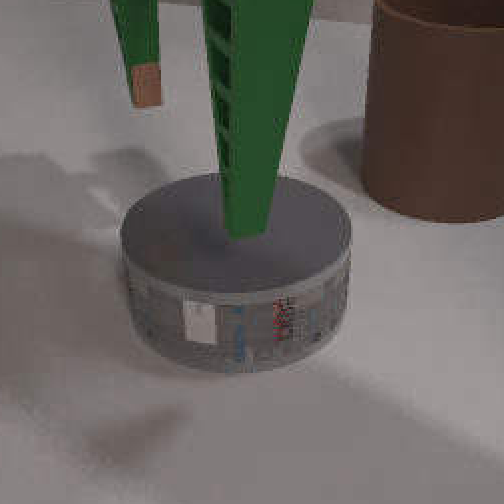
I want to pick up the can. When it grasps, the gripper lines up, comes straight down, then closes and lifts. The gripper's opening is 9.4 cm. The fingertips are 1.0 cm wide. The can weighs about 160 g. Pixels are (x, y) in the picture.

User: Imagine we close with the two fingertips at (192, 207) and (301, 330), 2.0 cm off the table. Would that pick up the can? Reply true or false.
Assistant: true
